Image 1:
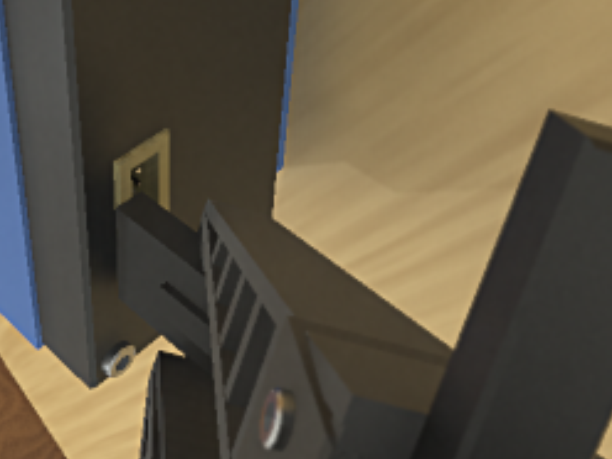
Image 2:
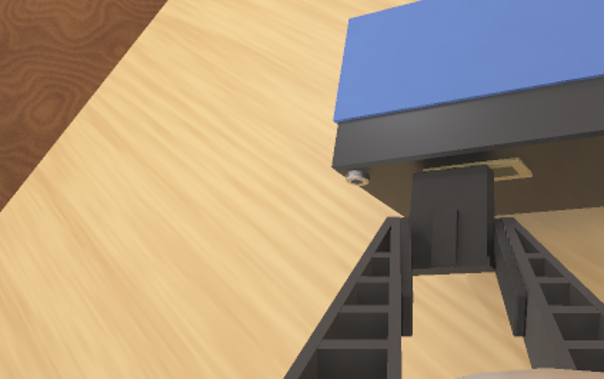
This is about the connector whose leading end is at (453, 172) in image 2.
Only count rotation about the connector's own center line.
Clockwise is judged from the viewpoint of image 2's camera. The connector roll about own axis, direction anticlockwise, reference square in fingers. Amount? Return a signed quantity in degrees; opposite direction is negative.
27
